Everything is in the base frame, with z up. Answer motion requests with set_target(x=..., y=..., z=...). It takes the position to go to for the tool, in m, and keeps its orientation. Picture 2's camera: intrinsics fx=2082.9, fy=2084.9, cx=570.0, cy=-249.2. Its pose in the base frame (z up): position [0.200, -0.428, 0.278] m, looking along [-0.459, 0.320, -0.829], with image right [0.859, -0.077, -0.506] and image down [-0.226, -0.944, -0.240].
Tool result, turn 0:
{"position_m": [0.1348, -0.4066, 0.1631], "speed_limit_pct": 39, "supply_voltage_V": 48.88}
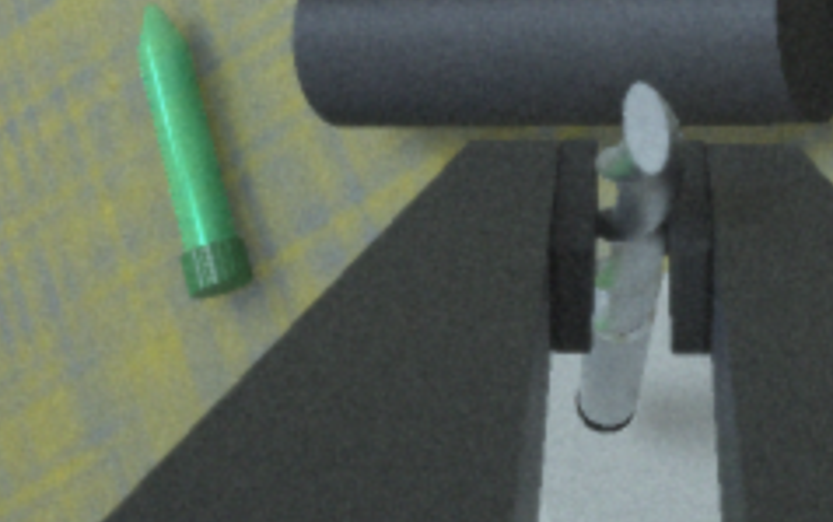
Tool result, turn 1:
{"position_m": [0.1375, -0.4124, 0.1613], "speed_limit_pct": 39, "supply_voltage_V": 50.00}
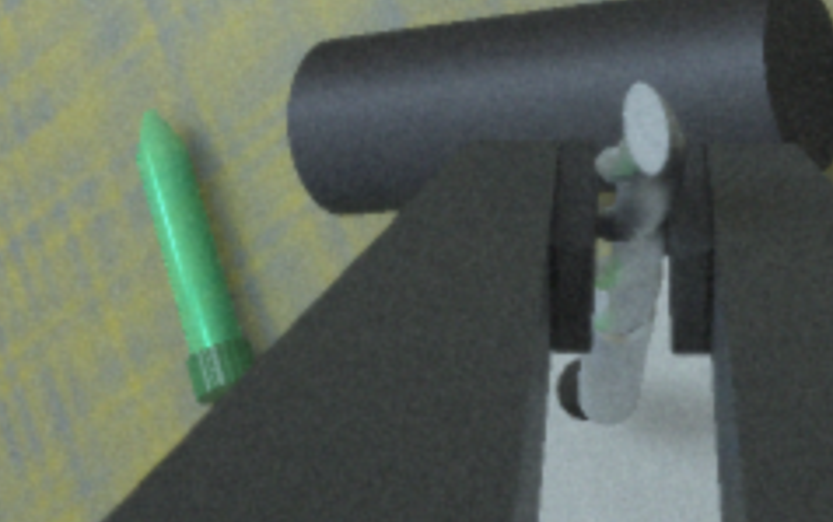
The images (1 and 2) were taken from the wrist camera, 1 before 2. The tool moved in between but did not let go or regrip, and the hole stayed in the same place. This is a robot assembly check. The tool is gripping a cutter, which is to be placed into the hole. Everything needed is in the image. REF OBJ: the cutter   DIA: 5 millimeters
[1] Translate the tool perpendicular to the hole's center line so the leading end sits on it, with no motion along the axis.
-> set_target(x=0.1359, y=-0.4107, z=0.1619)
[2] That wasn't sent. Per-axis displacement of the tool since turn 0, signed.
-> [0.0027, -0.0058, -0.0018]
